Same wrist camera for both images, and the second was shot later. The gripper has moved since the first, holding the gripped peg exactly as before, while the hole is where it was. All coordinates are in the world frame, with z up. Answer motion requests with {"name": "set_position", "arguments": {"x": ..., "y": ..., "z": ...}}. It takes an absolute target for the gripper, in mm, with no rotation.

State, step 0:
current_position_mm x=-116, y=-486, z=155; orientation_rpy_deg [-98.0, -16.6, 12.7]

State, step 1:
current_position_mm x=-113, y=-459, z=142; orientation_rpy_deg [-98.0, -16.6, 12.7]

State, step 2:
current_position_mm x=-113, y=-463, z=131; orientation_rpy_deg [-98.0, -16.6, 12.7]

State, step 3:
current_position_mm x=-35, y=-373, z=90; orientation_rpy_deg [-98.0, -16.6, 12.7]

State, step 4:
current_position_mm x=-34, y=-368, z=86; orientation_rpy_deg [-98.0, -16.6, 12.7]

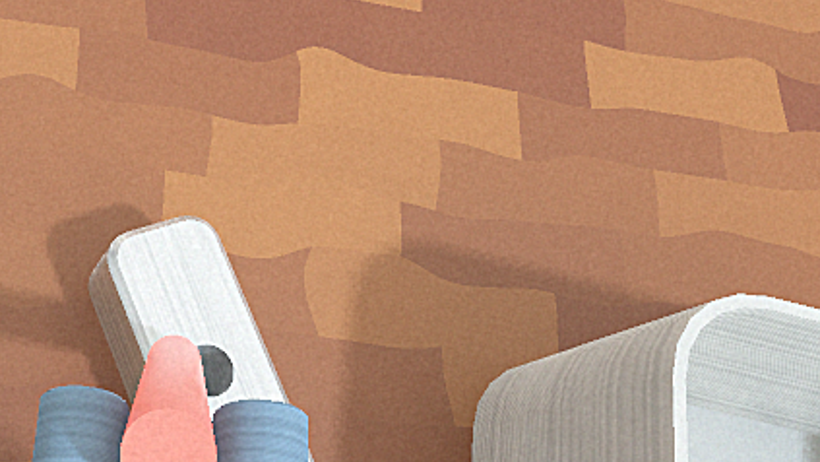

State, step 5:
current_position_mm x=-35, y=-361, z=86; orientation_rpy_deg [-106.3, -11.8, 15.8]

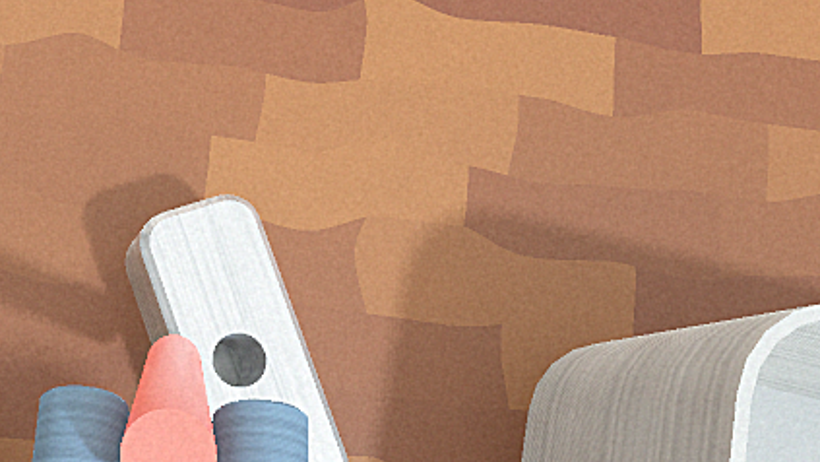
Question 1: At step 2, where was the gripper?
x=-113, y=-463, z=131
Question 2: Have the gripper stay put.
{"name": "set_position", "arguments": {"x": -35, "y": -361, "z": 86}}
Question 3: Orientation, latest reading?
[-106.3, -11.8, 15.8]
